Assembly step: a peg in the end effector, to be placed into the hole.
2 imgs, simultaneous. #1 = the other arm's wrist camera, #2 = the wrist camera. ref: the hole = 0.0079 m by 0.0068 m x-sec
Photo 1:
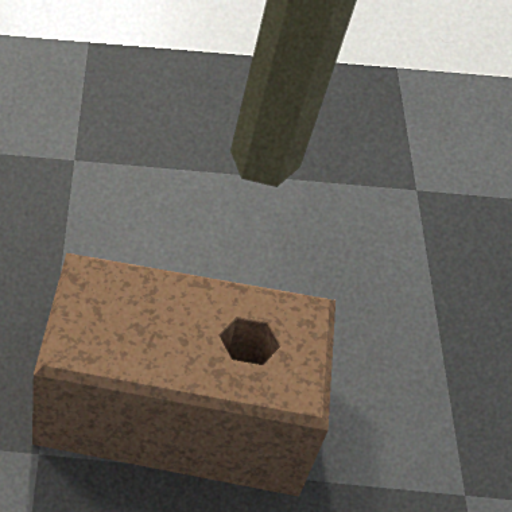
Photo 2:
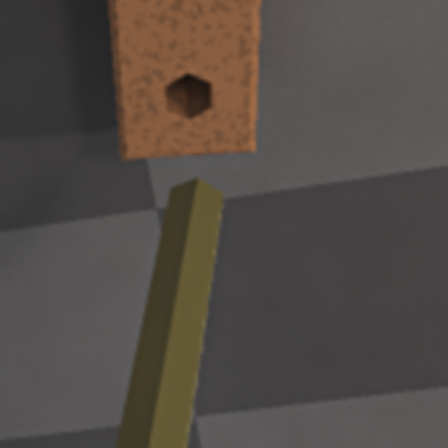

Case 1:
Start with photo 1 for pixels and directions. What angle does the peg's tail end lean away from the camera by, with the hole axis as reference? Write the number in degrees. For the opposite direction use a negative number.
-9

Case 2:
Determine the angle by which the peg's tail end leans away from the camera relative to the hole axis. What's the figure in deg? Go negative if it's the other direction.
-9

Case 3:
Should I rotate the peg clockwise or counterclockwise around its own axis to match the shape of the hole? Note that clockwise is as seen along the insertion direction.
counterclockwise

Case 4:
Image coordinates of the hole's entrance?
(250, 340)

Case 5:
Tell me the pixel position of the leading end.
(265, 158)

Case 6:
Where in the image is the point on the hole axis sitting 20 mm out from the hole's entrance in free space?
(280, 236)

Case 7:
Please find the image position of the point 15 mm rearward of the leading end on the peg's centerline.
(293, 59)

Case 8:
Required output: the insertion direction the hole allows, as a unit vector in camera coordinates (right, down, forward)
[-0.03, 0.61, 0.79]

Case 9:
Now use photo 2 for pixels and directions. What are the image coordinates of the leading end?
(196, 202)

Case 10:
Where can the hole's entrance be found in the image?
(188, 97)

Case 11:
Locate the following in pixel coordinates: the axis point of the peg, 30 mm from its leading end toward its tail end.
(164, 378)

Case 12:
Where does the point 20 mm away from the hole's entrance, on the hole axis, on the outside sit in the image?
(195, 174)

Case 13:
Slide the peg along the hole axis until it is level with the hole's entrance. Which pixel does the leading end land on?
(184, 73)

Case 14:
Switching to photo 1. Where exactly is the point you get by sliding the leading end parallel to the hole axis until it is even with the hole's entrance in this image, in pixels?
(219, 338)
